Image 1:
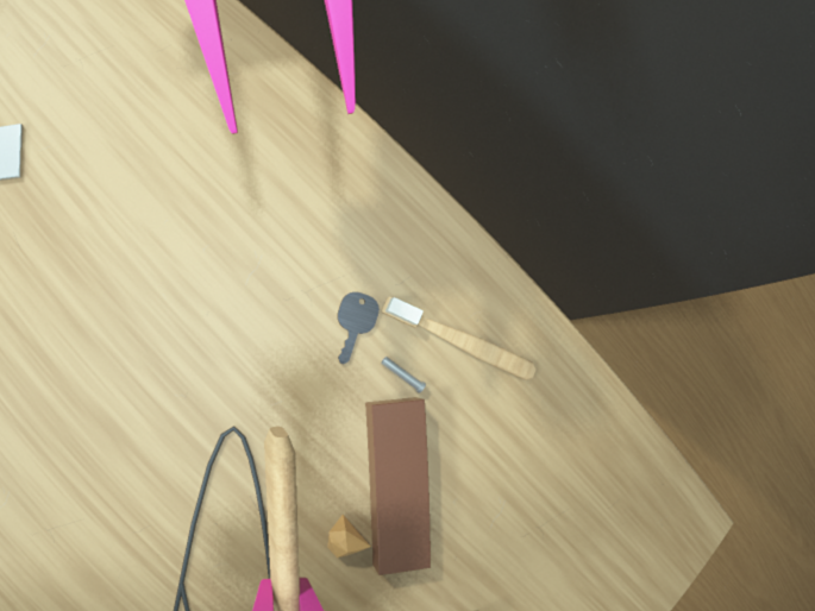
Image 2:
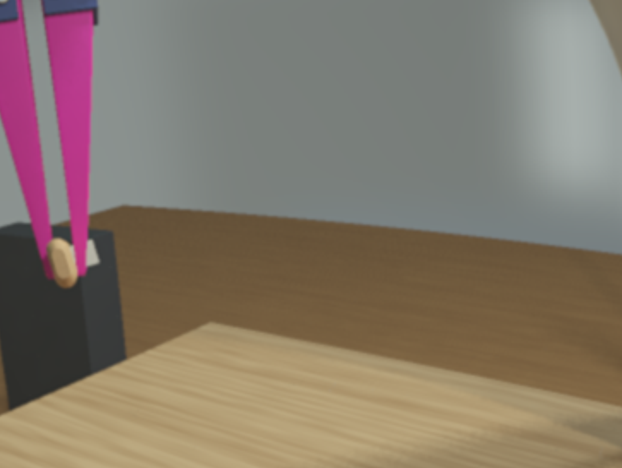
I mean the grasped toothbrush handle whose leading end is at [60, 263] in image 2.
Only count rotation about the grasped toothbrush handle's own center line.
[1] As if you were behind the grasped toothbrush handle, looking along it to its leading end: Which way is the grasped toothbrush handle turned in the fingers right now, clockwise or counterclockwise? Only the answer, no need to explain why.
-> clockwise
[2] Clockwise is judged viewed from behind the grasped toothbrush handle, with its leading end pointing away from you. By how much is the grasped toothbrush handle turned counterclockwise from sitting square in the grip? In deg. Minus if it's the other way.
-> -11
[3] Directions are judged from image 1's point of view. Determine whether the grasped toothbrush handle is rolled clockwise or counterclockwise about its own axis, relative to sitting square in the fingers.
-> counterclockwise
